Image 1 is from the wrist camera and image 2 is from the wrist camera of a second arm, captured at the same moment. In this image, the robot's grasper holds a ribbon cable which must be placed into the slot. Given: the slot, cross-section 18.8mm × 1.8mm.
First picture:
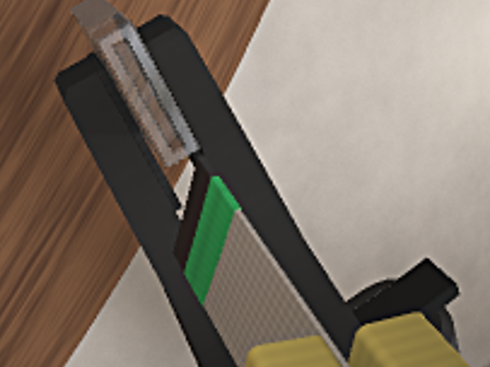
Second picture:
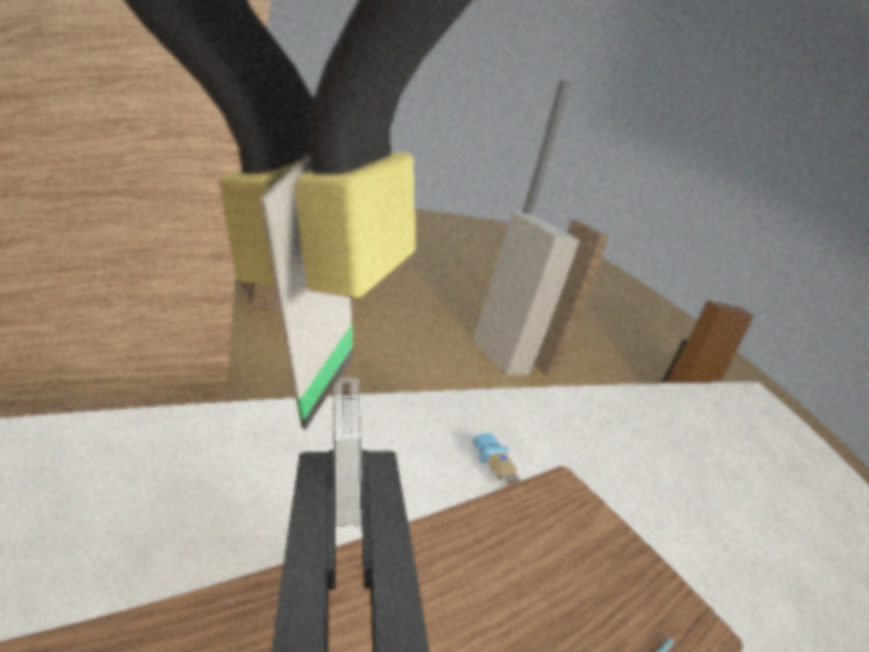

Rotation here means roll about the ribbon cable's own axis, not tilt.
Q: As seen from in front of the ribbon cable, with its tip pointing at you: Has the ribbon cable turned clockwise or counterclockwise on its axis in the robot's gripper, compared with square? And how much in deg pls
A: Counterclockwise, 2°

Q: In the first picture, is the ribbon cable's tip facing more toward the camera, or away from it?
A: Away

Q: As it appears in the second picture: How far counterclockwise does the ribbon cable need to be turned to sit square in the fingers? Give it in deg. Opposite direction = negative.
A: 2
